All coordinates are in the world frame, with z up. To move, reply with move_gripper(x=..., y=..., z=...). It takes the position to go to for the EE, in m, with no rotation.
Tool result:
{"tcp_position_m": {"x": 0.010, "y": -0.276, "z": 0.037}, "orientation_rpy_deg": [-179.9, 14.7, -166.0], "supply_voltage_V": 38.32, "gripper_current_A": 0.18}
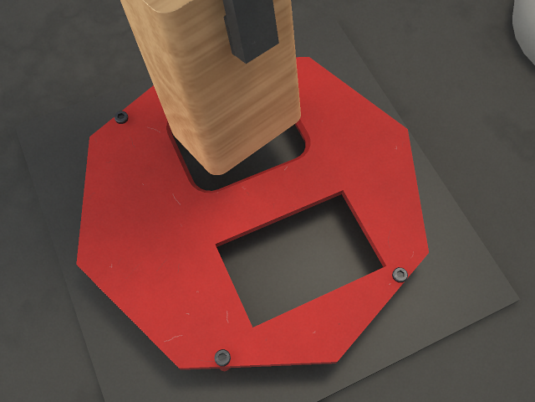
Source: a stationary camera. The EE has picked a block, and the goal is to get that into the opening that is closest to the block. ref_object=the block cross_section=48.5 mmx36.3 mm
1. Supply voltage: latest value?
38.32 V
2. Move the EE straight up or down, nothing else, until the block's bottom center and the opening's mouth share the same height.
move_gripper(x=0.010, y=-0.276, z=0.025)
